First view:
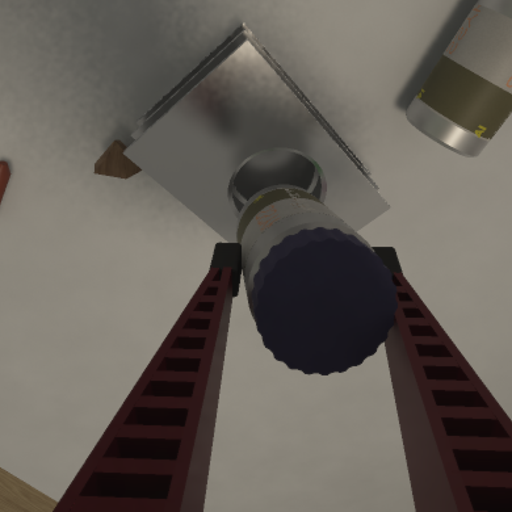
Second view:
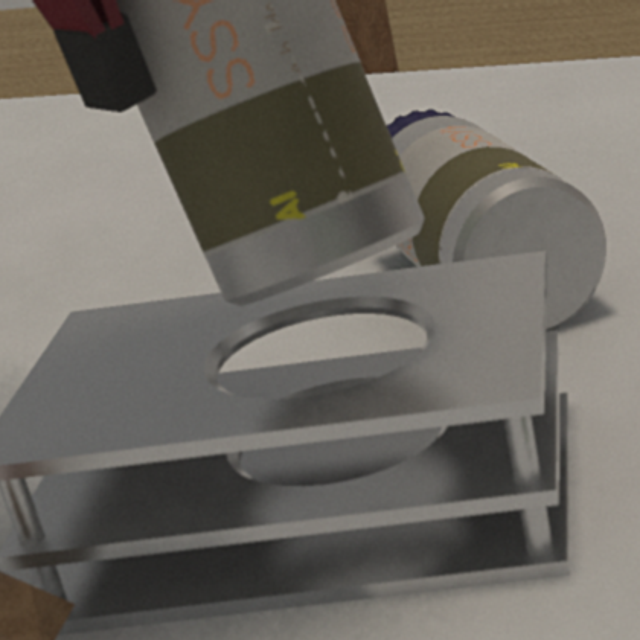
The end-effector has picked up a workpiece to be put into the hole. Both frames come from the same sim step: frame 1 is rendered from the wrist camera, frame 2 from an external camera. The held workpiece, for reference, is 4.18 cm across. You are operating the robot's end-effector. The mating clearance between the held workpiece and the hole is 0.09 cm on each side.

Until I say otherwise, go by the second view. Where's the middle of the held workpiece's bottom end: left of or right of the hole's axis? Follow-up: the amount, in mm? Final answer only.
right, 5.1 mm
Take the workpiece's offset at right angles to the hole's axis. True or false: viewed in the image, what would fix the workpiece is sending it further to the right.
False
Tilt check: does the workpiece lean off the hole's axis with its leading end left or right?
right
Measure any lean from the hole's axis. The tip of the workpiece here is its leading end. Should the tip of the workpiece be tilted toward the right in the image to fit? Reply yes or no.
no
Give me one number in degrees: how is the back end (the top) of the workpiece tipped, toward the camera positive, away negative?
-18°
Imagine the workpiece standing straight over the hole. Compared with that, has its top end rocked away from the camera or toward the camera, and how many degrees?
Away from the camera, 18 degrees.
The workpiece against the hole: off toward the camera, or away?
toward the camera
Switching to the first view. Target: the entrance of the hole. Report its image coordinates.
[277, 192]
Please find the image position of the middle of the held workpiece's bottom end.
[281, 229]
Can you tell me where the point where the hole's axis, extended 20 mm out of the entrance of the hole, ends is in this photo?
[282, 215]
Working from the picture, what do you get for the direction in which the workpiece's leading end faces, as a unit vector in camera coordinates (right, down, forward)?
[-0.13, -0.19, 0.97]
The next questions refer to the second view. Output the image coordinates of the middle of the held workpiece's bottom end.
[329, 268]
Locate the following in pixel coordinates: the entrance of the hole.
[319, 344]
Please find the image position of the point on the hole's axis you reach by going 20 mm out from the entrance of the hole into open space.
[298, 253]
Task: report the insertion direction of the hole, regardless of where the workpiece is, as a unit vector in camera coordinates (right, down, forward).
[0.13, 0.87, 0.48]
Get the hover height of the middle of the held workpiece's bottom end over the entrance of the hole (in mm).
18.1 mm
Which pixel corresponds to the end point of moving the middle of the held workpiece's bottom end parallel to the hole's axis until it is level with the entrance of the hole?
[348, 351]
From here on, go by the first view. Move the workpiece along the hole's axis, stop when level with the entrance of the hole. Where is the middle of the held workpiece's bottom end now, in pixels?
[277, 207]
